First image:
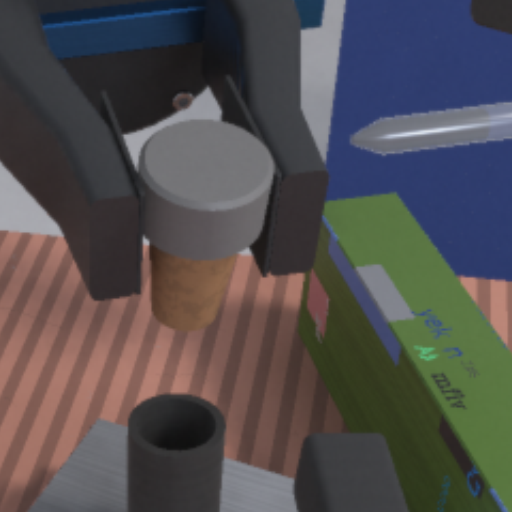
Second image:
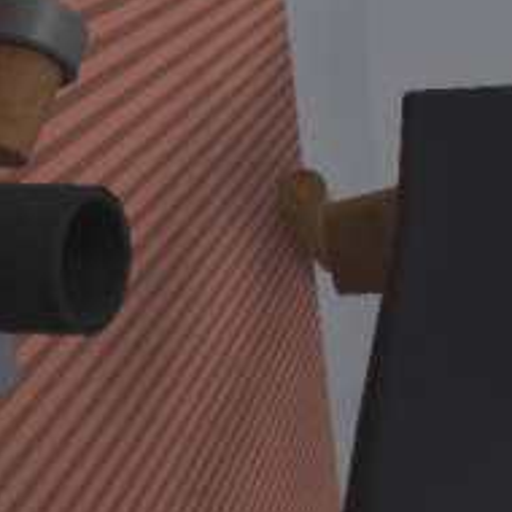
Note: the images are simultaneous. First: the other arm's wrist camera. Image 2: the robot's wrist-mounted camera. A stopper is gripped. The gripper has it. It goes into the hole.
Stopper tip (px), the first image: (184, 306)
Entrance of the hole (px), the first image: (176, 424)
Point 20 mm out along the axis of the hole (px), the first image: (179, 353)
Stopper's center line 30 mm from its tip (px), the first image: (201, 194)
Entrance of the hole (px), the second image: (95, 260)
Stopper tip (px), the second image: (332, 249)
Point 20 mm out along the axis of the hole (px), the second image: (230, 263)
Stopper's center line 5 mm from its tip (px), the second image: (367, 244)
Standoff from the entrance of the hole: 34.4 mm
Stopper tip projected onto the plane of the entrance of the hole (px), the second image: (103, 243)
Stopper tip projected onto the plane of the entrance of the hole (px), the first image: (179, 433)

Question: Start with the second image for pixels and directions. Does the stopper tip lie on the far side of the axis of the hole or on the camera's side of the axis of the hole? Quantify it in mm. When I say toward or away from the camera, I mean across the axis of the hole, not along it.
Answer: Far side, 1.9 mm

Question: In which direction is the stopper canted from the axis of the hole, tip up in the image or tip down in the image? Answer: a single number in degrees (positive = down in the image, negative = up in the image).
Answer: 10.6

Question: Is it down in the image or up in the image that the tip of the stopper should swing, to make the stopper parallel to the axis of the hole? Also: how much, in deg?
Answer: Up, 10.6 deg

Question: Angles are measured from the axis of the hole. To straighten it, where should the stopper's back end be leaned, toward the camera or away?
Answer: It should be leaned toward the camera.

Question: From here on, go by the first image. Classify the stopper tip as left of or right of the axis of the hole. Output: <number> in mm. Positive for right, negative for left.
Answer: 0.7
